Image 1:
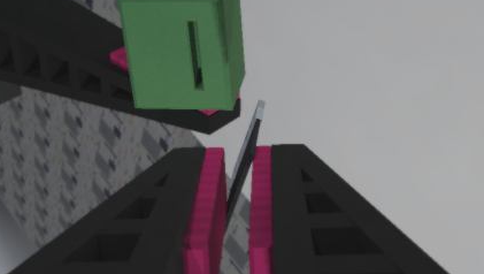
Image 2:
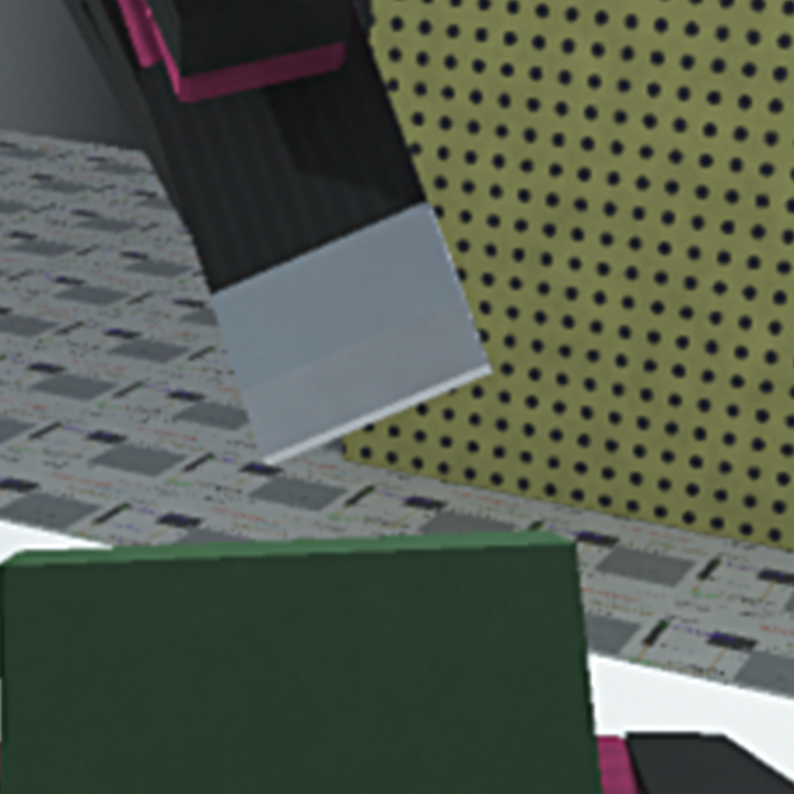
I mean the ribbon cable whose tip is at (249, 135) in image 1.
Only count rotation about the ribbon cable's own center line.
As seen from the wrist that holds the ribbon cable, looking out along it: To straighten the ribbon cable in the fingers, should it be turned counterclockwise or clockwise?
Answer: counterclockwise
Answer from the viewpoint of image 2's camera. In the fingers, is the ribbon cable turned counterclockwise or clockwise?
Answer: counterclockwise
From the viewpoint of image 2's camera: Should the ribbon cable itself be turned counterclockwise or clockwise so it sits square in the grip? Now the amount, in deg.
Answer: 21° clockwise
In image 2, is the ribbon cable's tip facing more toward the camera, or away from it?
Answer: toward
